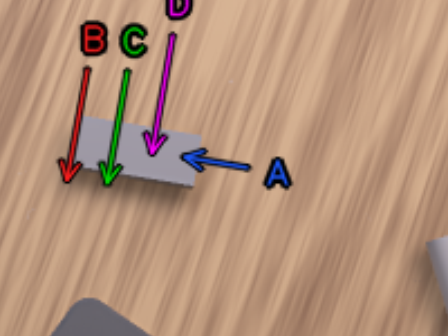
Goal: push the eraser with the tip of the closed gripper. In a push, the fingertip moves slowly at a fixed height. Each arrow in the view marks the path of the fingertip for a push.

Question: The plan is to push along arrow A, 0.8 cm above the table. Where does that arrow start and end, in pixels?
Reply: From (247, 167) to (184, 157)

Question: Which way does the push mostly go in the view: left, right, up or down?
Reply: left

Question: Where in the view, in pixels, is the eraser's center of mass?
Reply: (134, 152)

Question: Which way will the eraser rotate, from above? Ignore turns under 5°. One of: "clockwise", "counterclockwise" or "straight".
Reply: straight
